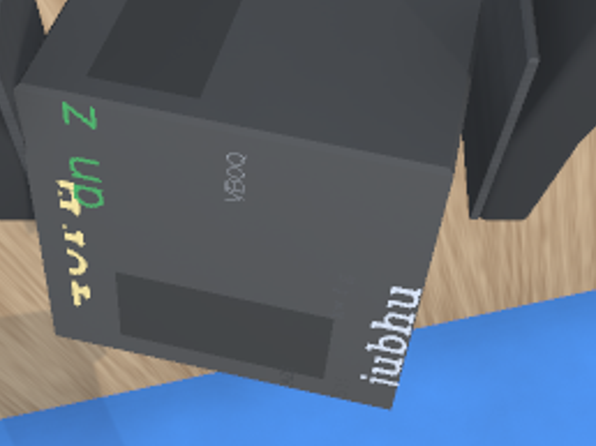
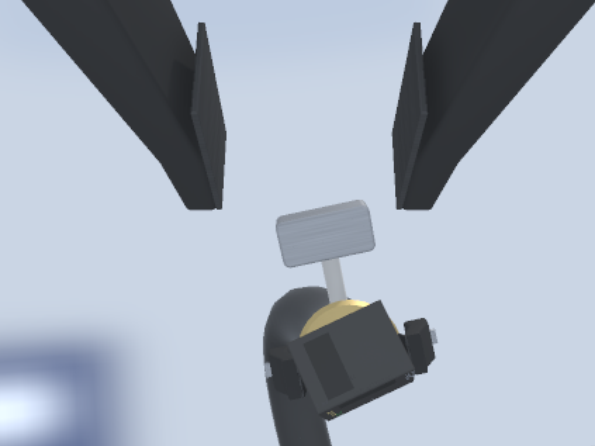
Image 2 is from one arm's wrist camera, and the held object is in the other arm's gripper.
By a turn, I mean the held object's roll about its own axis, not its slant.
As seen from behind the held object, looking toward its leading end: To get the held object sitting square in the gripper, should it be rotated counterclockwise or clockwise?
counterclockwise
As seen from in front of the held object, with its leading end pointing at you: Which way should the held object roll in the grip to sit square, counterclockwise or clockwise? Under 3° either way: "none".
clockwise
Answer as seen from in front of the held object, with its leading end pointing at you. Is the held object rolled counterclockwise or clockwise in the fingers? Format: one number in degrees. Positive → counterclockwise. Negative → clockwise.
13
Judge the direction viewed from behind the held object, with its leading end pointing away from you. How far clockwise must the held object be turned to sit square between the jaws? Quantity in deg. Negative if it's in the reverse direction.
-13
